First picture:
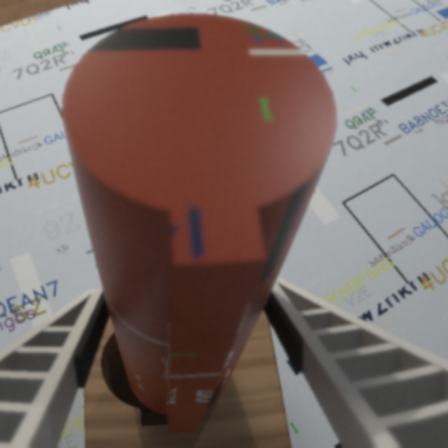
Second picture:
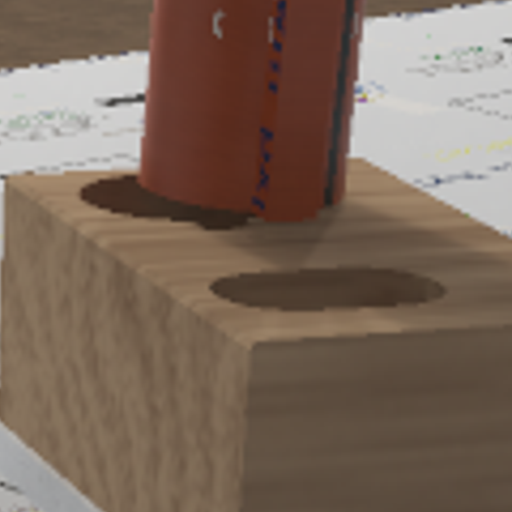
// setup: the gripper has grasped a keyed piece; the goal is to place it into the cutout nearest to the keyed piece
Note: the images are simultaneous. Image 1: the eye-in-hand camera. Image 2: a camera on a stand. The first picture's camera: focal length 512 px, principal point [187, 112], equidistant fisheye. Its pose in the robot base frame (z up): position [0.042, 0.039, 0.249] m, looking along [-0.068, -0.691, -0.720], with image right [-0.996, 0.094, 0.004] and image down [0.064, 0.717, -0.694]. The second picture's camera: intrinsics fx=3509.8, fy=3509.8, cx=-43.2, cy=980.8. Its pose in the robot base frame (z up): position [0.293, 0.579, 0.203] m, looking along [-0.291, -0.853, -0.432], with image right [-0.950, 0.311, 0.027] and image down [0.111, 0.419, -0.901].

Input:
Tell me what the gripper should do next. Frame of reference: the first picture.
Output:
Shift the keyed piece 9.8 mm to the left and 4.4 mm further from the camera. Then push it straight in.
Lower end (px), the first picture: [177, 368]
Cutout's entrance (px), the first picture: [150, 362]
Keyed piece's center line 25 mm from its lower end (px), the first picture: [179, 350]
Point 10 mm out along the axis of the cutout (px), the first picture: [148, 354]
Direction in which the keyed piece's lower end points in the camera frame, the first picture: [-0.04, 0.68, 0.73]
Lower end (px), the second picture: [241, 186]
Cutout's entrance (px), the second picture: [181, 197]
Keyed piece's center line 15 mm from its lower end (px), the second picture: [249, 104]
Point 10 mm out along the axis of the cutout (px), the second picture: [184, 142]
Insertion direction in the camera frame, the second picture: [-0.03, 0.90, 0.43]
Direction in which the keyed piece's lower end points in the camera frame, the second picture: [-0.06, 0.90, 0.44]
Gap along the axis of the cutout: 2.4 mm
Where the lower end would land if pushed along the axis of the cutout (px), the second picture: [240, 199]
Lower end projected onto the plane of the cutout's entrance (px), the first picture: [178, 369]
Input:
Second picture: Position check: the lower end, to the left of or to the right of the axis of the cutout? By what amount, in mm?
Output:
10.8 mm right
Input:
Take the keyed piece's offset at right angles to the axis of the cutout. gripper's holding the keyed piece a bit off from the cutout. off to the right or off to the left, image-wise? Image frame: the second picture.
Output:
to the right
